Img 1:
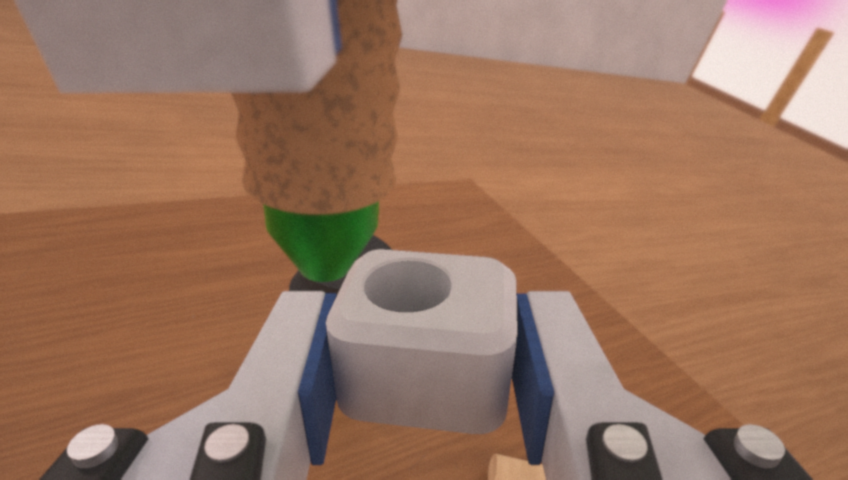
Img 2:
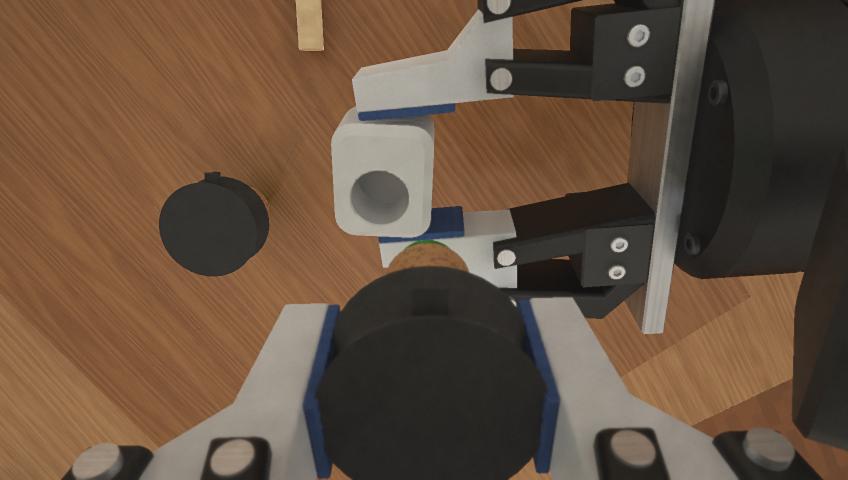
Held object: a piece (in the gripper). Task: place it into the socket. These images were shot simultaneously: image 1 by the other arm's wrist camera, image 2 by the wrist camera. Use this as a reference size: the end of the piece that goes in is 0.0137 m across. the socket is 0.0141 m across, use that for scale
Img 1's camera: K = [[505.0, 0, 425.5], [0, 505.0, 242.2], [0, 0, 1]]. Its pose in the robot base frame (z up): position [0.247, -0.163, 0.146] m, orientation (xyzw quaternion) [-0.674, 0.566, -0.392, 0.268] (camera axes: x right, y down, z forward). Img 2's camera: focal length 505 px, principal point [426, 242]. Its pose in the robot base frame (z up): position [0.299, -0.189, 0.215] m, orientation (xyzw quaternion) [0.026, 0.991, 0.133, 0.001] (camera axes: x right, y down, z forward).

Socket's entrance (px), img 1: [407, 282]
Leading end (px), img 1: [325, 266]
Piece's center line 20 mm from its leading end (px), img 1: [318, 120]
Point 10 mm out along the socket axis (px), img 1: [406, 229]
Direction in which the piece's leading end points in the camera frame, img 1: [-0.07, 0.83, 0.55]
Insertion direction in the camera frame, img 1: [0.00, 0.85, 0.52]
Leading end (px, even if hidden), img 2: [426, 254]
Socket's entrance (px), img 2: [379, 198]
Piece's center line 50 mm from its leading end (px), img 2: [431, 408]
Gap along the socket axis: 10.3 mm
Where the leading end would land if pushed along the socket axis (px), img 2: [427, 233]
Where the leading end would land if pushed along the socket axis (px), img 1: [332, 326]

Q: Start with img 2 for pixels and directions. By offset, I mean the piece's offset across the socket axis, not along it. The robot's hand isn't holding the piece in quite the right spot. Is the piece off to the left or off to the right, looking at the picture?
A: It's off to the right.

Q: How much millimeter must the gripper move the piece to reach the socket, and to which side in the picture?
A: 12.6 mm to the left

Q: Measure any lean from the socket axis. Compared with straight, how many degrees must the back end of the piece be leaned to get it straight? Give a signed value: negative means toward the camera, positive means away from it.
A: +4.7°

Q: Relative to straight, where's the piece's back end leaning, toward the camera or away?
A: It's leaning toward the camera.

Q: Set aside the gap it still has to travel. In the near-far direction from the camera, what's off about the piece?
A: It's too far from the camera.

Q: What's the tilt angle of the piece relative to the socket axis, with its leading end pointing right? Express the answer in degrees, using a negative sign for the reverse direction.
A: -1.0

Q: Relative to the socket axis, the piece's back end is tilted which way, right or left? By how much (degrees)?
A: Right, 1.0°
